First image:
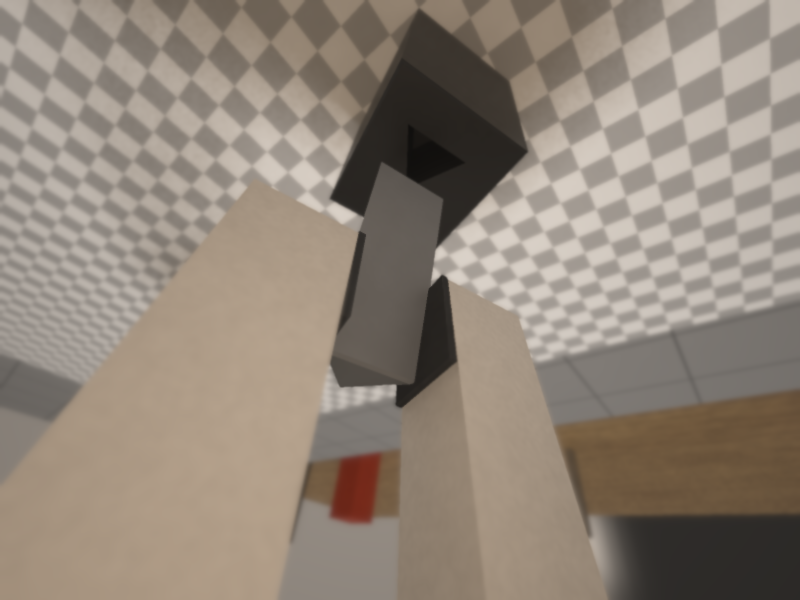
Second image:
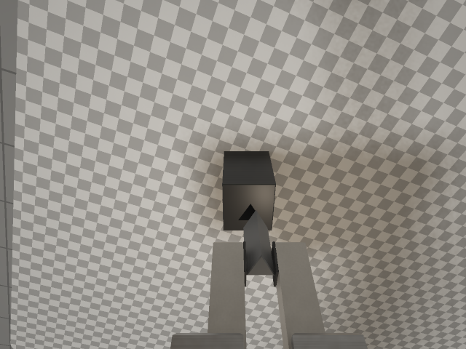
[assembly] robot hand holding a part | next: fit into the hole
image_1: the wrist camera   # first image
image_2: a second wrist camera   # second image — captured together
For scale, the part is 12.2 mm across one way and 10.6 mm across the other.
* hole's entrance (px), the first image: x=426, y=160
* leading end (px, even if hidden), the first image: x=403, y=193
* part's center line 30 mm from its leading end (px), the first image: x=366, y=344
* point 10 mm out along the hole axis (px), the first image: x=423, y=189
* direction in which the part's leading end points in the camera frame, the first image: [0.16, -0.82, 0.55]
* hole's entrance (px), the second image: x=250, y=214
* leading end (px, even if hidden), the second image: x=255, y=221
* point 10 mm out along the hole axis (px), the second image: x=251, y=227
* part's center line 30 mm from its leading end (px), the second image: x=260, y=261
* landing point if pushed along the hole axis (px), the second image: x=254, y=210
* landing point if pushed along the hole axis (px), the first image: x=408, y=166

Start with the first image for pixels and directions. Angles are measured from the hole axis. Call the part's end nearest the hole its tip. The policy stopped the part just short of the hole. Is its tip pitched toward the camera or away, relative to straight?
Its tip is pitched toward the camera.

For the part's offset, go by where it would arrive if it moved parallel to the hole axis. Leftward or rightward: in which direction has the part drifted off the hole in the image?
Leftward

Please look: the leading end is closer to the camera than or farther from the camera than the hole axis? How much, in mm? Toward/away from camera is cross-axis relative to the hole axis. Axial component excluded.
farther, 1.9 mm

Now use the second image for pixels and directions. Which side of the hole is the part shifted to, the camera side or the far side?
The camera side, 2.9 mm.

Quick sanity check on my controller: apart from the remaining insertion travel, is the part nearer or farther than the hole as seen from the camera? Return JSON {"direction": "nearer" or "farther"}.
{"direction": "nearer"}
